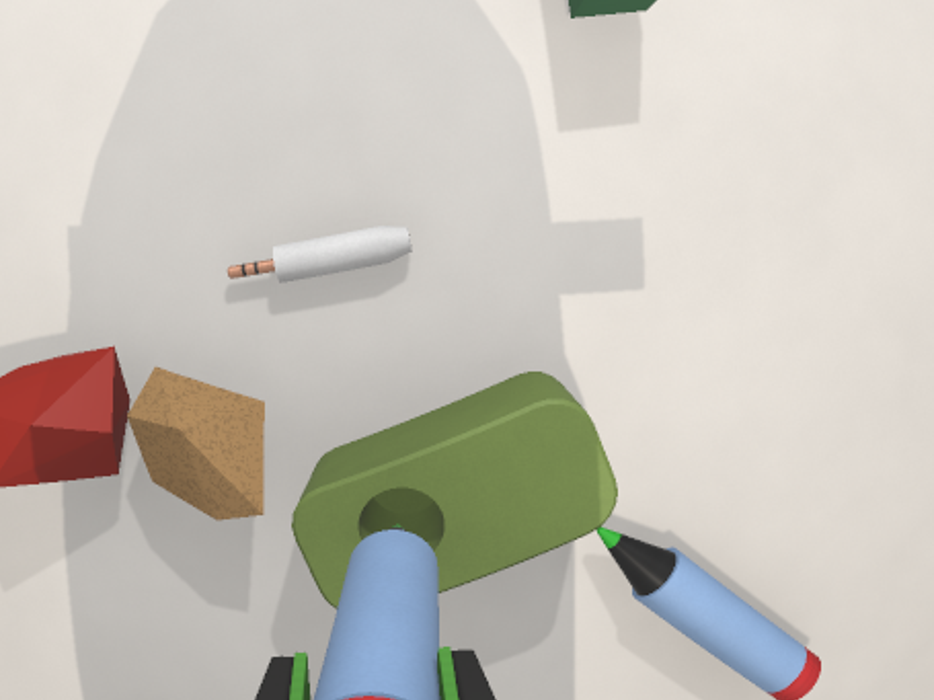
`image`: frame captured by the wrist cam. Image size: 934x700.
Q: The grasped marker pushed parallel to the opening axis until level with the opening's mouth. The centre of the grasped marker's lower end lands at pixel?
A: [397, 525]
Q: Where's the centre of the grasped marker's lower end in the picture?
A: [397, 528]
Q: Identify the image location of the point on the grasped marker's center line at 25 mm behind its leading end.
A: [392, 570]
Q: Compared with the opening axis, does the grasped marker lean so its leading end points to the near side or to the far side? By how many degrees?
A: 0°
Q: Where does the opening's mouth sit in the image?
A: [401, 526]
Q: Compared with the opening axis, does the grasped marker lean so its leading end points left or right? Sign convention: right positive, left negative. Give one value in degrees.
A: 0
